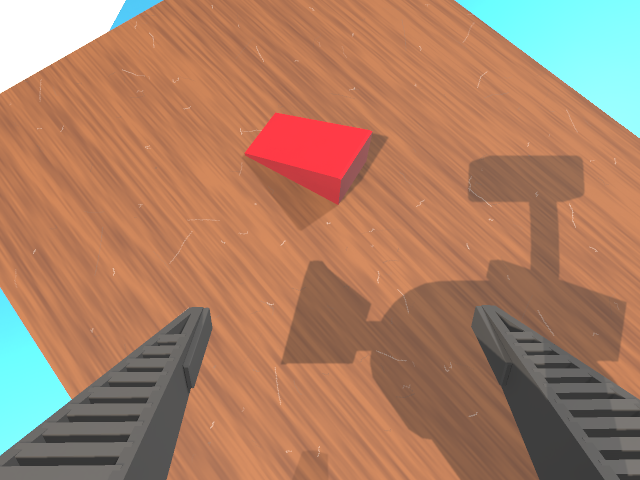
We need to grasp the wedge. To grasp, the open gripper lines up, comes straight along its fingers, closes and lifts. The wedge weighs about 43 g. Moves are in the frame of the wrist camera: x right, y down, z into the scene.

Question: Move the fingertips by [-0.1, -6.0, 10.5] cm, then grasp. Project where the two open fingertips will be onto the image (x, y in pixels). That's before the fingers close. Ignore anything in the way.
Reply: [253, 188] and [410, 188]

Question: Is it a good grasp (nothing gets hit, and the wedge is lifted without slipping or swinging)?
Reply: No

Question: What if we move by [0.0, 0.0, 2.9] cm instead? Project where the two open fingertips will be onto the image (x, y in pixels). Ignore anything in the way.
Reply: [228, 305] and [450, 304]

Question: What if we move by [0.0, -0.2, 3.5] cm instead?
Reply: [230, 299] and [445, 298]

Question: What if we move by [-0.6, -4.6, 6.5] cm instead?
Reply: [231, 205] and [417, 204]

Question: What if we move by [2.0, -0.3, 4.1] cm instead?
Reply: [277, 294] and [484, 293]
